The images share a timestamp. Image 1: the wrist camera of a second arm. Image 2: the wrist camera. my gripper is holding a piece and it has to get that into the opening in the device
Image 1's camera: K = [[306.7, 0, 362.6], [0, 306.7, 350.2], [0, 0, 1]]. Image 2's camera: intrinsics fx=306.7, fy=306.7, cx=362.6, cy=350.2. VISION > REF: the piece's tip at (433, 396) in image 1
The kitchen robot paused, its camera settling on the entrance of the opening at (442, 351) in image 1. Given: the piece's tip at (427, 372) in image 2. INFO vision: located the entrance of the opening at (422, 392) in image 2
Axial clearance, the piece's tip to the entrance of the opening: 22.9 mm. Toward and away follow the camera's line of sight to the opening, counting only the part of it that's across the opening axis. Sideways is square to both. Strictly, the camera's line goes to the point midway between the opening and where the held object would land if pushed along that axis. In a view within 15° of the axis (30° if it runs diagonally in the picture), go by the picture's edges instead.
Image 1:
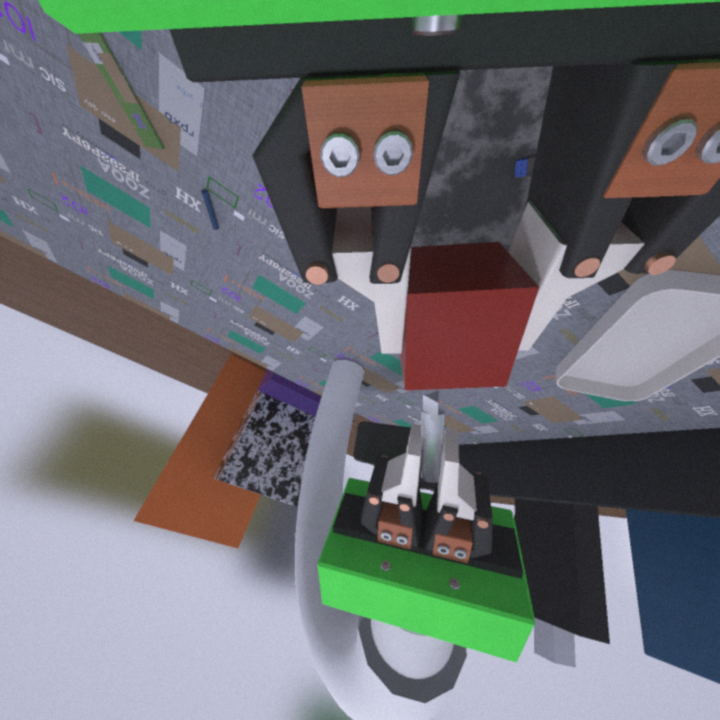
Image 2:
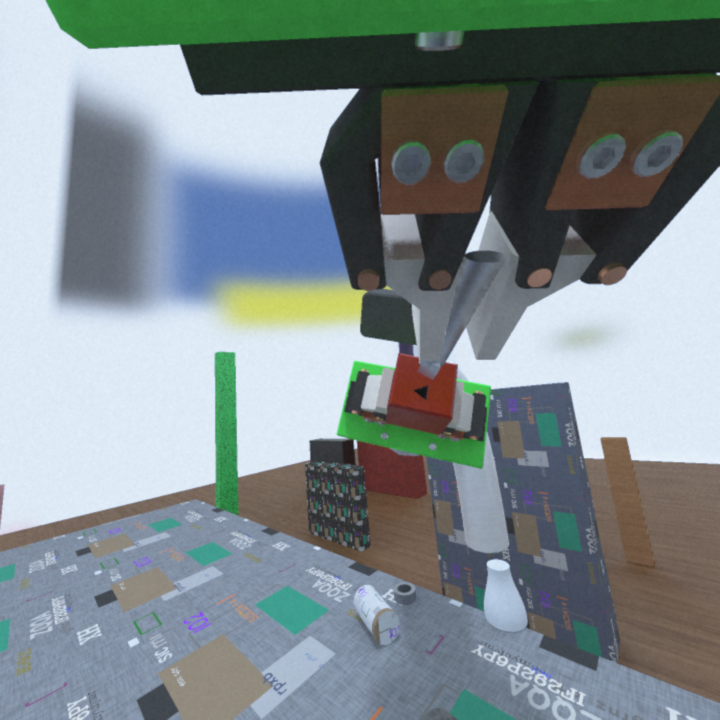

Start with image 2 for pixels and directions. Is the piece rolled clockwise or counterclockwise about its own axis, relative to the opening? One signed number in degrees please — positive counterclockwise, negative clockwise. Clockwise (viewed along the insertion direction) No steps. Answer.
13

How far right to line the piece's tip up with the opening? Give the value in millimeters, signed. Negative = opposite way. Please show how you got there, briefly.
Tip at (427, 372), opening at (422, 392)
Gap along the axis ≈ 22.9 mm
Pushed straight in, it lands at (420, 391)
Its miss has a component of 2.7 px left
Scale that way ≈ 2.16 px/mm
Offset = 2.7 / 2.16 = 1.2 mm
=> 1.2

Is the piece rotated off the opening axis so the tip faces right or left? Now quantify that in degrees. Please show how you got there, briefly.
Tip at (427, 372)
50 mm back along its center line: (465, 296)
If it were straight, that would be at (455, 297)
The difference has a component of 9.1 px right
At about 3.9 px/mm, that's 9.1 / 3.9 = 2.3 mm
Its rear end leans asin(2.3 / 50) = 3° that way, so its tip points left
=> 3 deg left

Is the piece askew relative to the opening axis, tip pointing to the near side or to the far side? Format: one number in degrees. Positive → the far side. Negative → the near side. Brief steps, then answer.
Tip at (427, 372)
50 mm back along its center line: (465, 296)
If it were straight, that would be at (455, 297)
The difference has a component of 3.9 px to the far side
At about 3.03 px/mm, that's 3.9 / 3.03 = 1.3 mm
Its rear end leans asin(1.3 / 50) = 1° that way, so its tip points to the near side
=> -1
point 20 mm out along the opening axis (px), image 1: (437, 390)
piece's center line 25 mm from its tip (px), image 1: (432, 434)
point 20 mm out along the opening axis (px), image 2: (429, 375)
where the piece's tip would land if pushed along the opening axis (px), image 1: (438, 352)

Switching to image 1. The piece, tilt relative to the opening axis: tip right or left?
left

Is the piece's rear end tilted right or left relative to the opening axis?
right

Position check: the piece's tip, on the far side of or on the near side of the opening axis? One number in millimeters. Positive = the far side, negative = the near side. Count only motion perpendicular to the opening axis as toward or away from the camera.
-0.4
